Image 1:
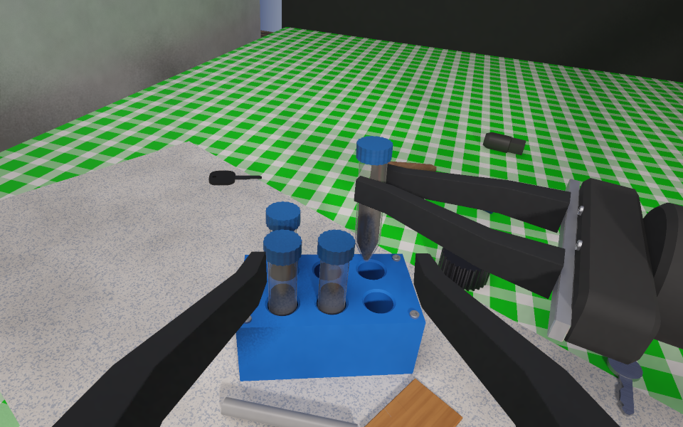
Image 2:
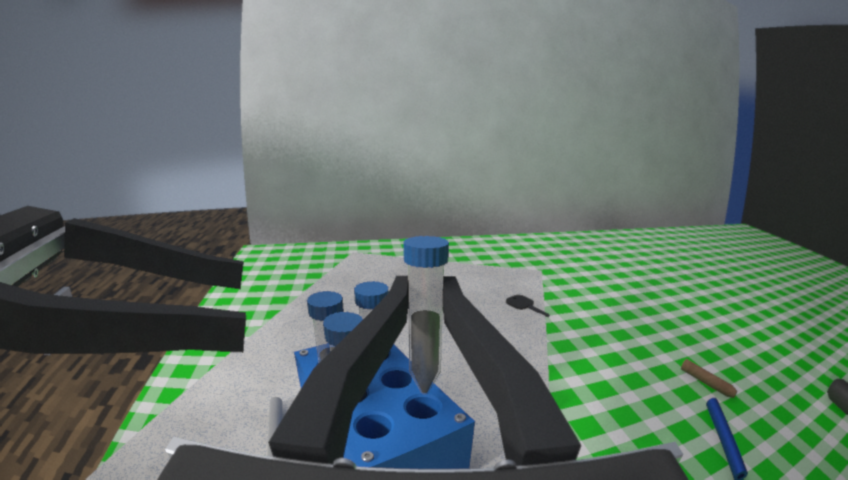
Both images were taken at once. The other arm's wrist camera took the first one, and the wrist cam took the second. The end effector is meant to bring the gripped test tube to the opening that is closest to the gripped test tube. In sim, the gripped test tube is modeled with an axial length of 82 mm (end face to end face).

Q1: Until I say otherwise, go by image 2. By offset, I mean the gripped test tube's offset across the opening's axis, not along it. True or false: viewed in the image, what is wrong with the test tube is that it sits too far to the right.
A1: True
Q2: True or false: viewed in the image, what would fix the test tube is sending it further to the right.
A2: False
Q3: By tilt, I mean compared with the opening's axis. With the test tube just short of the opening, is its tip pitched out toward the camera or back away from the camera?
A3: Out toward the camera
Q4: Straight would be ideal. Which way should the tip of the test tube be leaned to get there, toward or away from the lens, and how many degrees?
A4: Away from the lens, 3°
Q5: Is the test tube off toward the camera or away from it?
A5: away
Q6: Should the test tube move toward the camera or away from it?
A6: toward
